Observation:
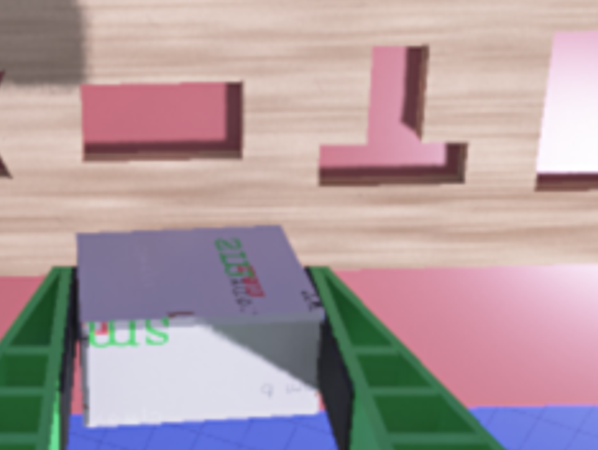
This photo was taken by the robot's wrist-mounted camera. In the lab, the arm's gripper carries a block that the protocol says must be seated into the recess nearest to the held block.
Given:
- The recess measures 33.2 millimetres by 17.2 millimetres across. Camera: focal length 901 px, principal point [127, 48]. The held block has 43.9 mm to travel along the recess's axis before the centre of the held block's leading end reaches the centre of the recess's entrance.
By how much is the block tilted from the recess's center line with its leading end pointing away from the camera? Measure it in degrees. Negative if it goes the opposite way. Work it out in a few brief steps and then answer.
If it were straight, the block would be seen about 32° from end-on
It's seen about 32° from end-on
Its rear end leans 32 - 32 = 0°
Answer: 0

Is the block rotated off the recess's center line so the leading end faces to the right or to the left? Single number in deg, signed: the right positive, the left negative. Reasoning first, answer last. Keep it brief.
Leading end at [177, 271]
20 mm back along its center line: [197, 348]
If it were straight, that would be at [185, 349]
The difference has a component of 12.2 px to the right
At about 7.22 px/mm, that's 12.2 / 7.22 = 1.7 mm
Its rear end leans asin(1.7 / 20) = 5° that way, so its leading end points to the left
Answer: -5

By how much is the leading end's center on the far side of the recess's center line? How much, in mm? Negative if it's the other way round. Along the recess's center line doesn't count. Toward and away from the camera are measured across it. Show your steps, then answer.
Leading end at [177, 271], recess at [162, 122]
Gap along the axis ≈ 43.9 mm
Pushed straight in, it lands at [166, 156]
Its miss has a component of 34.1 px further from the camera
Scale that way ≈ 4.5 px/mm
Offset = 34.1 / 4.5 = 7.6 mm
Answer: 7.6

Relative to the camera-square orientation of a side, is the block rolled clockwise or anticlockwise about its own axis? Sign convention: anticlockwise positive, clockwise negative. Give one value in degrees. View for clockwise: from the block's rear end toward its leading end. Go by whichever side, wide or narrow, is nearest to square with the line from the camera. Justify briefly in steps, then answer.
Across its leading end, its midline runs from [81, 276] to [271, 267]
Square to the camera, that would run from [84, 295] to [270, 247]
So it's rolled about 14° clockwise
Answer: -14

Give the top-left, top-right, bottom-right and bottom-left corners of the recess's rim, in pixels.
[79, 84], [244, 81], [243, 159], [82, 162]

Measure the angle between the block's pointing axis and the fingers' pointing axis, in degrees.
5°

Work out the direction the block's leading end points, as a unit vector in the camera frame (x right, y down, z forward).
[-0.08, -0.29, 0.95]

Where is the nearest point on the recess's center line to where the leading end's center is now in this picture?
[172, 229]

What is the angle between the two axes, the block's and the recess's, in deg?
5°
